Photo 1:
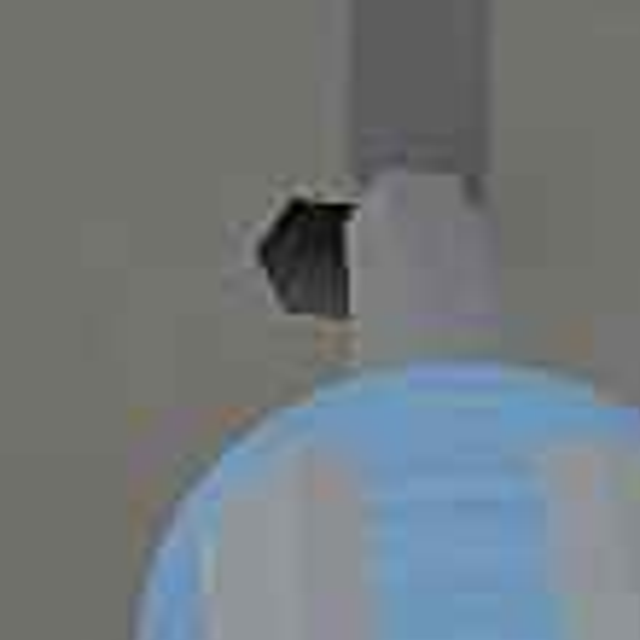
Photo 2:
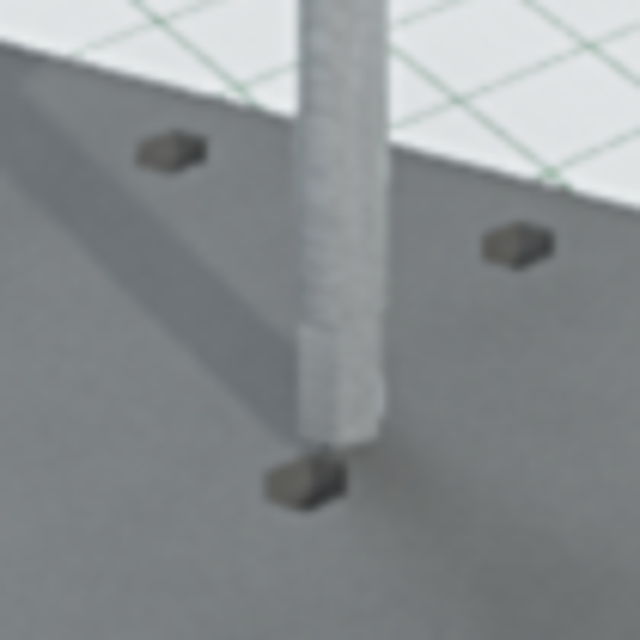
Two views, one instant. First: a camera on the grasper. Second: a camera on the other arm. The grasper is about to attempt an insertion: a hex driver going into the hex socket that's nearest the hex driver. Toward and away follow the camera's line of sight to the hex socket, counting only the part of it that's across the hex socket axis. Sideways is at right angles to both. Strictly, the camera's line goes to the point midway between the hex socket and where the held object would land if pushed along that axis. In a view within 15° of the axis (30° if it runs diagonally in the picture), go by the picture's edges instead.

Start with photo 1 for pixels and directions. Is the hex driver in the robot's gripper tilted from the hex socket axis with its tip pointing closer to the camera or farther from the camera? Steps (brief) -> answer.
If it were straight, the hex driver would be seen about 23° from end-on
It's seen about 18° from end-on
Its tail end leans 23 - 18 = 5° closer to the camera, so its tip points farther from the camera
=> Farther
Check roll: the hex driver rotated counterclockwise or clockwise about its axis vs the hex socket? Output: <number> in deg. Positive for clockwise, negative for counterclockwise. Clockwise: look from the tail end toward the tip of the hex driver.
0
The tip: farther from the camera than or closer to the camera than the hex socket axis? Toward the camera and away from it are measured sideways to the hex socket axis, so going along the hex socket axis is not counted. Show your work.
Photo 1: tip at [415, 227], hex socket at [324, 260]
Photo 2: tip at [340, 428], hex socket at [306, 482]
Let g be the gap along the axis, d the offset away from photo 1's camera, and s the offset to the right in photo 1
s ≈ 3.4 mm
In photo 1 it looks -2.8 mm out along the axis: 0.4 g + 0.92 d - 0.03 s = -2.8
In photo 2 it looks 3.4 mm out along the axis: 0.77 g - 0.62 d + 0.12 s = 3.4
Solving: g = 1.1 mm, d = -3.4 mm
=> Closer
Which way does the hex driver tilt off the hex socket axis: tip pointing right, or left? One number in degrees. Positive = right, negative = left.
-7
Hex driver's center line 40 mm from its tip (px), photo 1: [453, 597]
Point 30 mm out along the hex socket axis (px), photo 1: [216, 563]
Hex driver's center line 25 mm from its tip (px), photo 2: [342, 103]
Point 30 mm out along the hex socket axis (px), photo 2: [265, 117]
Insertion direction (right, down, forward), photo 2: [-0.02, 0.84, 0.53]
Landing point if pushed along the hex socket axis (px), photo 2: [341, 440]
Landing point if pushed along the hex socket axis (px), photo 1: [418, 218]
